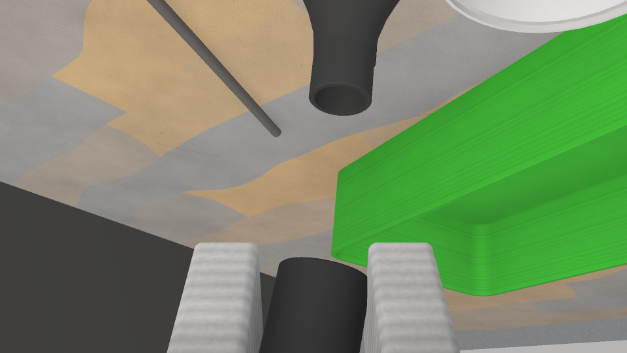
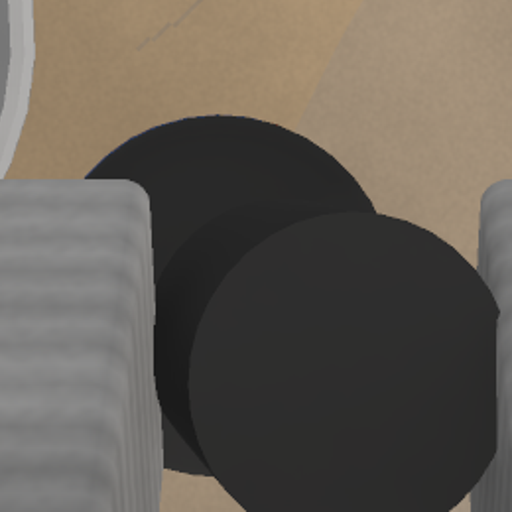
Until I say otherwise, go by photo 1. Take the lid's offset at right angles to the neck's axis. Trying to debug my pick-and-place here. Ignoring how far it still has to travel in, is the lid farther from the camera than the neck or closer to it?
Farther
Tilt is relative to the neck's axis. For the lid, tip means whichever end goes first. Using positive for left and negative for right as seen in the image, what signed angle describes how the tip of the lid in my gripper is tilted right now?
-6°
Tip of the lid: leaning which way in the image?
Right
